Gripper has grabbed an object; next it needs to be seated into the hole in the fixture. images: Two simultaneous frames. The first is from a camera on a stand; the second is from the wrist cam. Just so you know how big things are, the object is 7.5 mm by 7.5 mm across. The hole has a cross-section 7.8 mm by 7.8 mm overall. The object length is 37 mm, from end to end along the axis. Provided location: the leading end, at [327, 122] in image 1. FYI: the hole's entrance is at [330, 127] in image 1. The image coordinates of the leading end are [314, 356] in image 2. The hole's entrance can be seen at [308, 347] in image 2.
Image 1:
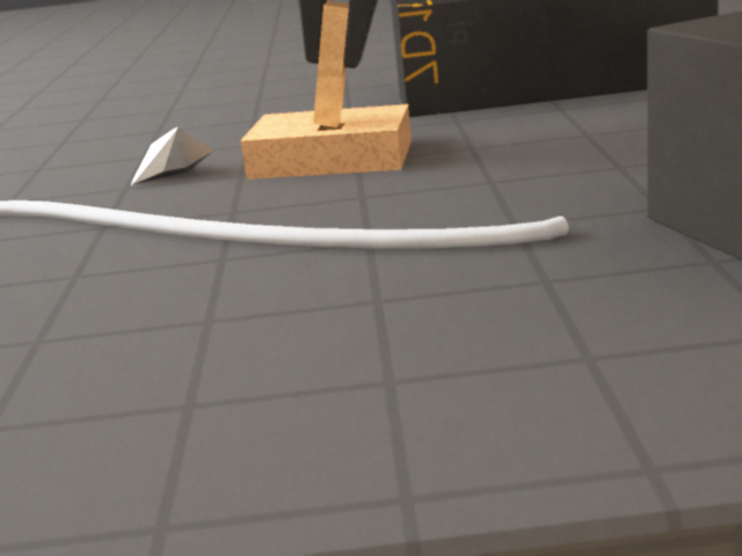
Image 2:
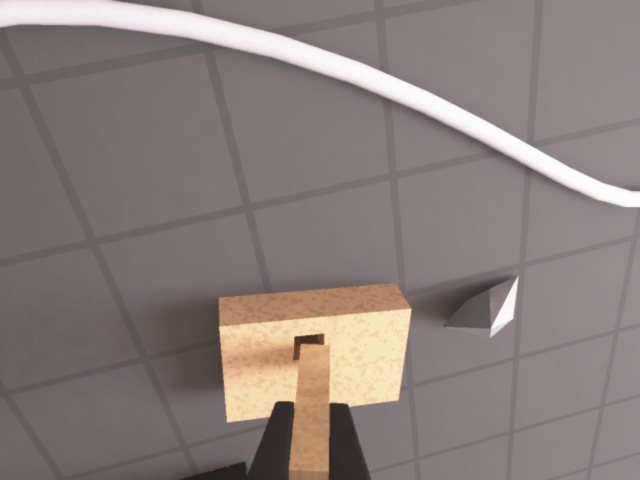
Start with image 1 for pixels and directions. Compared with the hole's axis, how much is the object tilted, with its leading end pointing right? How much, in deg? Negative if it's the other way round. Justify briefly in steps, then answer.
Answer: Leading end at [327, 122]
30 mm back along its center line: [336, 27]
If it were straight, that would be at [315, 26]
The difference has a component of 20.8 px right
At about 3.29 px/mm, that's 20.8 / 3.29 = 6.3 mm
Its back end leans asin(6.3 / 30) = 12° that way, so its leading end points left
Answer: -12
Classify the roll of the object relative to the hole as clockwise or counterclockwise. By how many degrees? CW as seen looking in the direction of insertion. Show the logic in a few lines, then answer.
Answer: Across its leading end, its midline runs from [315, 120] to [338, 124]
Matched to the hole, that would run from [315, 120] to [338, 124]
So it's rolled about 0°
Answer: 0°
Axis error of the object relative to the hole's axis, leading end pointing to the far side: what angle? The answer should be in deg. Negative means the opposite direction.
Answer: 3
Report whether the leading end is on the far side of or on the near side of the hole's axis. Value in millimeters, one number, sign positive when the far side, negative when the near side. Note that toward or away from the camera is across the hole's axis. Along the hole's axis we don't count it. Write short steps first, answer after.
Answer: Image 1: leading end at [327, 122], hole at [330, 127]
Image 2: leading end at [314, 356], hole at [308, 347]
Let g be the gap along the axis, d the offset away from image 1's camera, and s the offset to the right in image 1
s ≈ -1.0 mm
In image 1 it looks 1.6 mm out along the axis: 0.97 g + 0.24 d = 1.6
In image 2 it looks 2.6 mm out along the axis: 0.66 g + 0.75 d - 0.02 s = 2.6
Solving: g = 1.0 mm, d = 2.5 mm
Answer: 2.5
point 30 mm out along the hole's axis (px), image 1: [318, 30]
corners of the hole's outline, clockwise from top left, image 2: [293, 336], [324, 333], [323, 357], [293, 360]
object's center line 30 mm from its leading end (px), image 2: [309, 454]
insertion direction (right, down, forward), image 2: [-0.19, -0.45, 0.87]
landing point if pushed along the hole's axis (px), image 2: [314, 353]
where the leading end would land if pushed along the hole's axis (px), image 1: [327, 125]
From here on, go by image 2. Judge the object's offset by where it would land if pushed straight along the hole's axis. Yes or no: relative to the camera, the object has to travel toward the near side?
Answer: Yes
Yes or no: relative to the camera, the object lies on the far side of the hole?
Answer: Yes
